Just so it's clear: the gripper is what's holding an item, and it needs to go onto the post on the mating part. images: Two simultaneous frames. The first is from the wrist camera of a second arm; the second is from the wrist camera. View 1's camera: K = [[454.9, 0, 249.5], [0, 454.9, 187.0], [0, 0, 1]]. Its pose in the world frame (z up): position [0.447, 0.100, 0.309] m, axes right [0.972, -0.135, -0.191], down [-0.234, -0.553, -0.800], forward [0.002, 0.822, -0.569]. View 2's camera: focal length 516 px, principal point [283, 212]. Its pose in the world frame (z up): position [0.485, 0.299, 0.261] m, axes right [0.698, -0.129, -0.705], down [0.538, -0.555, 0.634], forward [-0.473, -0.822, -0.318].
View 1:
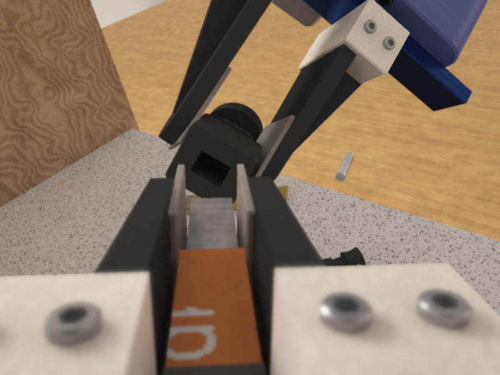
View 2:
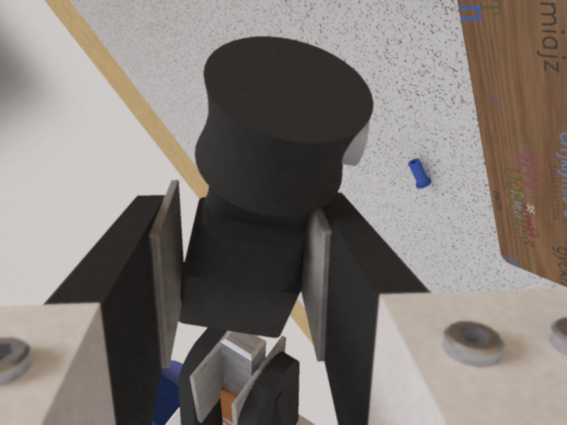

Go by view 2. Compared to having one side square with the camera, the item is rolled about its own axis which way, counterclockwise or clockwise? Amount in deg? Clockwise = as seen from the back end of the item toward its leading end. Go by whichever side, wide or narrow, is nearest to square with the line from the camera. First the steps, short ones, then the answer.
Across its leading end, its midline runs from [184, 284] to [283, 300]
Square to the camera, that would run from [185, 279] to [282, 305]
So it's rolled about 6° counterclockwise
Answer: Counterclockwise, 6°

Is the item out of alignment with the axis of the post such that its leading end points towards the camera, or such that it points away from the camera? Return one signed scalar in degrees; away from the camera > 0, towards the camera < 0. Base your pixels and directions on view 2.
5

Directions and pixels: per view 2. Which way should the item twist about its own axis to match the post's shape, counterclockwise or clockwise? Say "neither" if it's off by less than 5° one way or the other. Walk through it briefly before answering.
Across its leading end, its midline runs from [184, 284] to [283, 300]
Matched to the post, that would run from [195, 265] to [275, 321]
So it's rolled about 29° counterclockwise
Answer: Clockwise

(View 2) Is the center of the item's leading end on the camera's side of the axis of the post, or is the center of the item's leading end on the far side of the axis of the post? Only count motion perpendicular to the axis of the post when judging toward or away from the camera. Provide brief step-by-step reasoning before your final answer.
View 2: leading end at [234, 292], post at [243, 339]
View 1: leading end at [210, 169], post at [211, 209]
Let g be the gap along the axis, d the offset away from view 2's camera, and s the offset to the right in view 2
s ≈ -1.6 mm
In view 2 it looks 9.3 mm out along the axis: 0.5 g + 0.87 d + 0.01 s = 9.3
In view 1 it looks 10.9 mm out along the axis: 0.39 g - 0.74 d - 0.55 s = 10.9
Solving: g = 22.0 mm, d = -1.9 mm
Answer: Camera's side

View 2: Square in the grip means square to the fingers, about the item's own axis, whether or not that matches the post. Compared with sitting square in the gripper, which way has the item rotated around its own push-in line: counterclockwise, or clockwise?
It has rotated clockwise, by 8 degrees.

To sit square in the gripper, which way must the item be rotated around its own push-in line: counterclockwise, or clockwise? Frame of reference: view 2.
It must be rotated counterclockwise, by 8 degrees.

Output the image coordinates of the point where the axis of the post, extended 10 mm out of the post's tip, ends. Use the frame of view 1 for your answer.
[211, 193]

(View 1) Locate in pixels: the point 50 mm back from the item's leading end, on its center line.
[233, 131]

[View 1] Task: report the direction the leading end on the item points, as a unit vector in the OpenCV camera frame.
[-0.09, 0.32, -0.94]

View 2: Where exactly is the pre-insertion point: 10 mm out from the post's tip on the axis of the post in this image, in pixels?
[243, 316]

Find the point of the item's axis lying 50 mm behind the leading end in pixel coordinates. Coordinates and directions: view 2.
[287, 96]

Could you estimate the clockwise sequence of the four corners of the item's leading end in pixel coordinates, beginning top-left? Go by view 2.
[192, 248], [286, 265], [280, 340], [175, 323]

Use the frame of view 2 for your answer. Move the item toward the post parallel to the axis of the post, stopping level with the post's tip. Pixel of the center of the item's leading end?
[236, 347]

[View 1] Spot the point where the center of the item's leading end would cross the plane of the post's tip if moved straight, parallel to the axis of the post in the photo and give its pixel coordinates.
[210, 198]

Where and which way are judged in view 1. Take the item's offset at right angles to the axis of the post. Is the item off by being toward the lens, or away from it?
Toward the lens, 2.5 mm.

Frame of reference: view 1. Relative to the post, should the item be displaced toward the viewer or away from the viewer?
Away from the viewer
